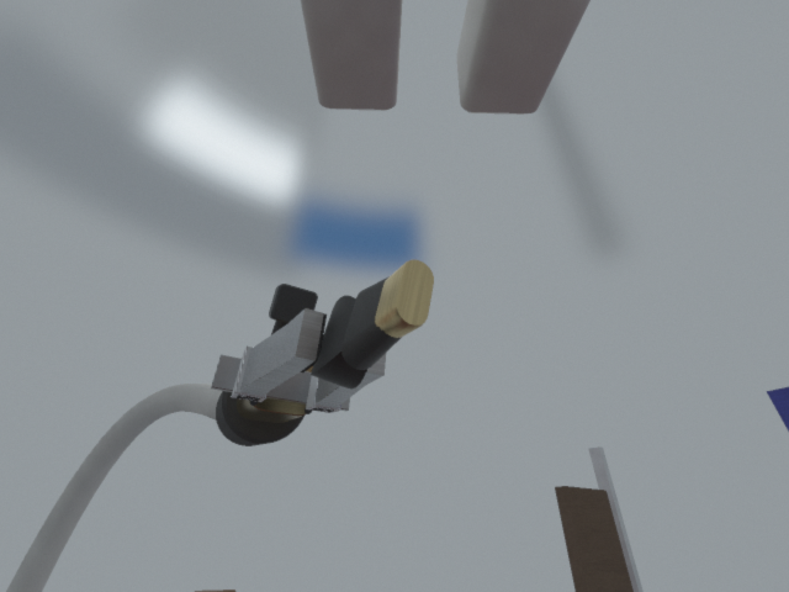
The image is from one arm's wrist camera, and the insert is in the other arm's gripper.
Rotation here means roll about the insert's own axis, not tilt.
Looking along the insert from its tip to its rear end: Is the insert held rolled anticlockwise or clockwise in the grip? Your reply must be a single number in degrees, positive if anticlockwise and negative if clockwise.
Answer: -8
